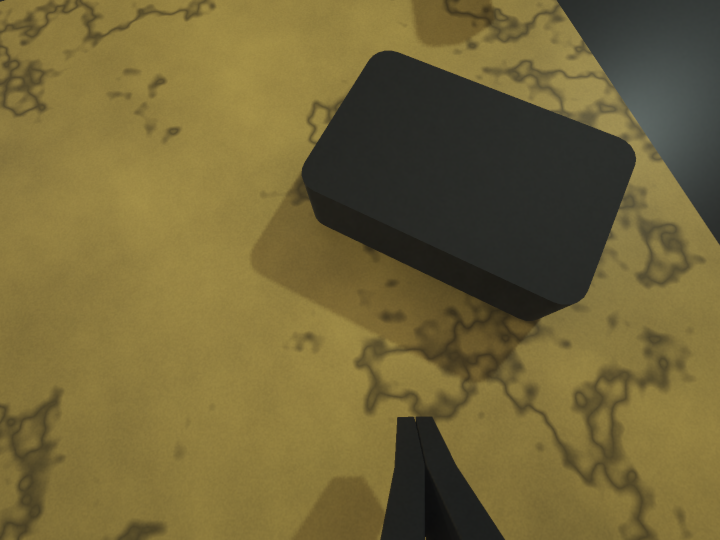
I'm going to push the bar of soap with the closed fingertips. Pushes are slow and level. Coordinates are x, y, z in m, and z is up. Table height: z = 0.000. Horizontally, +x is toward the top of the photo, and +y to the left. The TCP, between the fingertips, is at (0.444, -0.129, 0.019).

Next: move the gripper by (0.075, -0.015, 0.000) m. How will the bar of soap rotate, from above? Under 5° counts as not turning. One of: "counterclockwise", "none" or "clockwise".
none
